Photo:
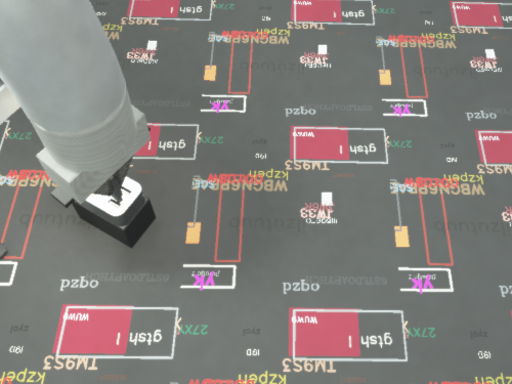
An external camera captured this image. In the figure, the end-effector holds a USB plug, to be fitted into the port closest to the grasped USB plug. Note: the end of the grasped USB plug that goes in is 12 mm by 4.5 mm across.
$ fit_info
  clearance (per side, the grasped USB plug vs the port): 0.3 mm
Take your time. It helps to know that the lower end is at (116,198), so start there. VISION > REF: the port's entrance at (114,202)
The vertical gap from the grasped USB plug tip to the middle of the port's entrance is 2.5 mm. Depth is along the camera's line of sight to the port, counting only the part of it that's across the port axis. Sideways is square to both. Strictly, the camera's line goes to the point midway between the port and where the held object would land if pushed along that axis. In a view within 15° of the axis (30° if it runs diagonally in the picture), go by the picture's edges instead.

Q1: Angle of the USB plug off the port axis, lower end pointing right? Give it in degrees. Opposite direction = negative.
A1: -1
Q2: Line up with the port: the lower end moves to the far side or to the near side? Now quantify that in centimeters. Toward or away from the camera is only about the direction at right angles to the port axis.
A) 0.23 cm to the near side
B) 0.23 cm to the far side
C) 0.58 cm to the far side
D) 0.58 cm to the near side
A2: A
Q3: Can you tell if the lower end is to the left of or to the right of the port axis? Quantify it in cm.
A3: right, 0.37 cm
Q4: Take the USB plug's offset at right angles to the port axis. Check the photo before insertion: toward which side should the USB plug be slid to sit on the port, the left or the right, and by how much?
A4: The left, 3.7 mm
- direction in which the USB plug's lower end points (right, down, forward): [-0.06, 0.55, 0.84]
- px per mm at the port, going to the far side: 0.9
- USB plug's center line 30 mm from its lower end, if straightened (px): (109,181)
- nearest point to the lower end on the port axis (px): (113,201)
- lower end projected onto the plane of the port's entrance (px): (117,199)
